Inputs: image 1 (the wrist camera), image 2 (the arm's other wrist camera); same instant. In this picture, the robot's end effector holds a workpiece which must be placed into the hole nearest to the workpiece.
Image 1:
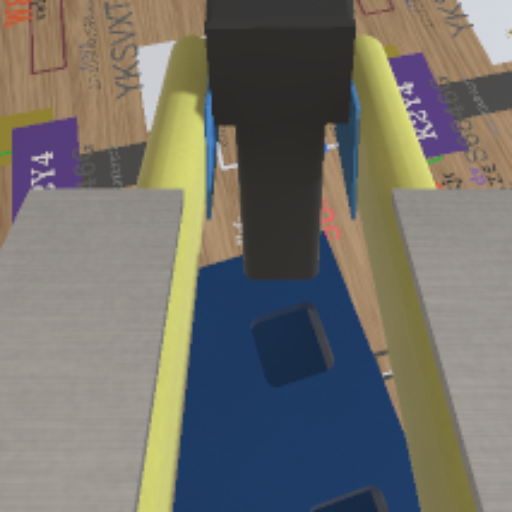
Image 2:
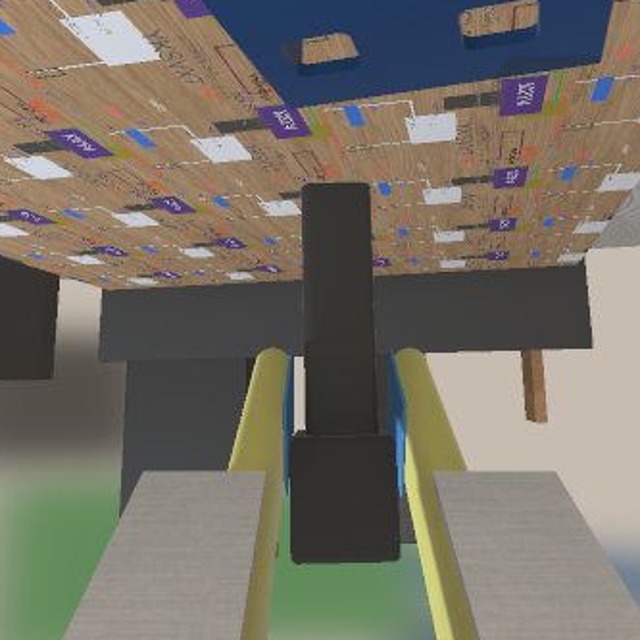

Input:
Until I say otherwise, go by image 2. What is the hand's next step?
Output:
Swing the workpiece's tail end 2.3 degrees nearer to the camera, pivoting on its tip. Turn it 17.1 degrees anticlockwise, as seen from its tail end. Shift the workpiece 2 mm to the left and 7 mm nearer to the camera. Then slide it straight in.
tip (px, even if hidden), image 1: [280, 246]
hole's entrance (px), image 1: [291, 343]
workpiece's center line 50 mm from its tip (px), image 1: [279, 80]
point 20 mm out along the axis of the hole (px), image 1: [293, 301]
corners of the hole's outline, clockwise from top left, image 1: [248, 319], [312, 299], [337, 367], [269, 390]
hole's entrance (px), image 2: [322, 56]
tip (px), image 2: [335, 191]
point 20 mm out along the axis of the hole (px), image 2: [323, 144]
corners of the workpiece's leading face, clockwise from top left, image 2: [303, 183], [368, 182], [364, 199], [304, 200]
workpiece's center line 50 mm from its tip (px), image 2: [341, 429]
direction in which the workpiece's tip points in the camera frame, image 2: [-0.02, -0.99, 0.16]
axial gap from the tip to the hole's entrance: 28 mm
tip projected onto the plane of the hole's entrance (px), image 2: [333, 73]
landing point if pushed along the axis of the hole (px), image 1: [279, 308]
